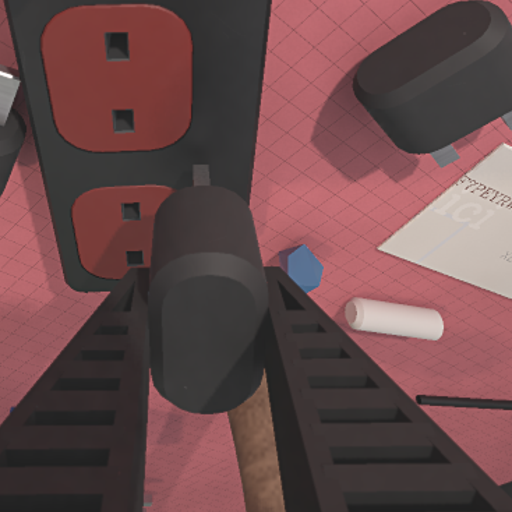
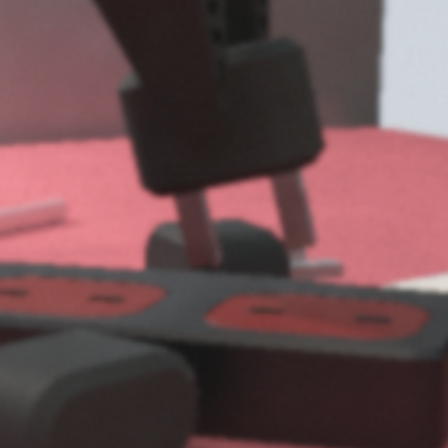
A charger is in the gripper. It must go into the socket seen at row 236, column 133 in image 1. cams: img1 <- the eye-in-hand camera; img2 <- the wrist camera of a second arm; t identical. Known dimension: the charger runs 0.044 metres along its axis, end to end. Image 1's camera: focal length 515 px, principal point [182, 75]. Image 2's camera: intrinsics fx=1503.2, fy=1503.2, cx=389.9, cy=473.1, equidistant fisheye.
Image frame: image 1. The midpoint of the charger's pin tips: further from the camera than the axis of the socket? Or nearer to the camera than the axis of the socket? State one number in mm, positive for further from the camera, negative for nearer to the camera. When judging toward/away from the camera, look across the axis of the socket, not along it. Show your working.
Image 1: tip at [200, 209], socket at [133, 236]
Image 2: tip at [254, 256], socket at [318, 314]
Let g be the gap along the axis, d the offset away from image 1's camera, and s the offset to the right in image 1
s ≈ 19.5 mm
In image 1 it looks -6.8 mm out along the axis: 0.79 g + 0.61 d - 0.05 s = -6.8
In image 2 it looks -14.2 mm across the axis (right is positive): 0.98 d + 0.22 s = -14.2
Solving: g = 7.2 mm, d = -18.9 mm
Answer: -18.9
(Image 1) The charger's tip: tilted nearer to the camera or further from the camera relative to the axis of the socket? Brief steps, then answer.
If it were straight, the charger would be seen about 50° from end-on
It's seen about 36° from end-on
Its tail end leans 50 - 36 = 14° nearer to the camera, so its tip points further from the camera
Answer: further
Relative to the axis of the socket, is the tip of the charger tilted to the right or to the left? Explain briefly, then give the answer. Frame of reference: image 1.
Tip at [200, 209]
30 mm back along its center line: [205, 292]
If it were straight, that would be at [212, 314]
The difference has a component of 7.4 px to the left
At about 4.53 px/mm, that's 7.4 / 4.53 = 1.6 mm
Its tail end leans asin(1.6 / 30) = 3° that way, so its tip points to the right
Answer: right
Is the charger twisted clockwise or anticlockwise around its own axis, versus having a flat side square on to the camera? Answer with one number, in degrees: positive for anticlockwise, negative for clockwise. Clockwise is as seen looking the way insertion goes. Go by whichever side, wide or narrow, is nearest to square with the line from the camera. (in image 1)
-3
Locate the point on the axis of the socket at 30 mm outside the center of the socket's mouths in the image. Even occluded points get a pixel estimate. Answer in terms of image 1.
[131, 333]
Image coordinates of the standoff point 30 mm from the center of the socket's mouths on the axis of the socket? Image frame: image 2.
[323, 166]
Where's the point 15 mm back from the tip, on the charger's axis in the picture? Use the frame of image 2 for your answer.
[238, 189]
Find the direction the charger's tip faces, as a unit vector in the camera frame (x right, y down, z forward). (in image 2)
[0.21, 0.92, 0.32]
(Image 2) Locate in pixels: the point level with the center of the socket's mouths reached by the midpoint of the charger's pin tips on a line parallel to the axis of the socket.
[253, 289]
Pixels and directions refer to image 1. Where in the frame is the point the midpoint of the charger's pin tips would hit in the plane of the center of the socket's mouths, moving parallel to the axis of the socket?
[198, 189]
